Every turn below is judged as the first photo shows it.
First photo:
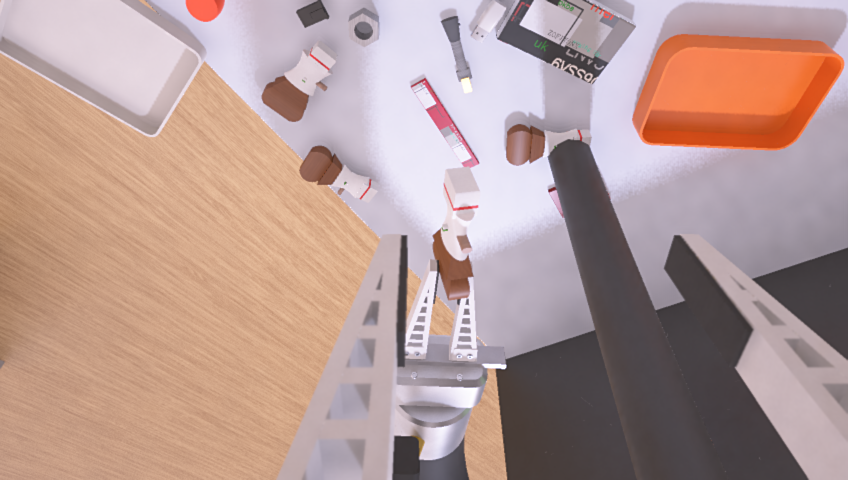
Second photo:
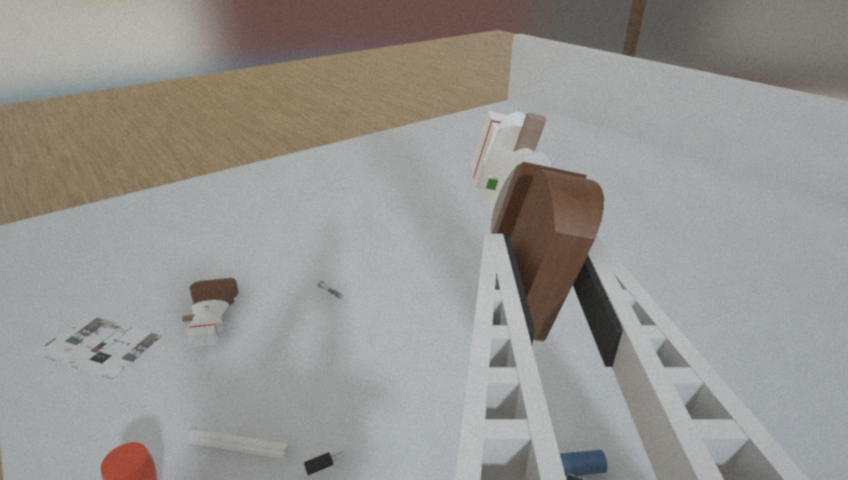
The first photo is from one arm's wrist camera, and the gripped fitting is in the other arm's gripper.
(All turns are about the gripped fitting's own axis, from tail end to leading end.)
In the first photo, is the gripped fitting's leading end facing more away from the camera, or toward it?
Toward
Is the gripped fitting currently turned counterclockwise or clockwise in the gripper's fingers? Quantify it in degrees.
13° counterclockwise
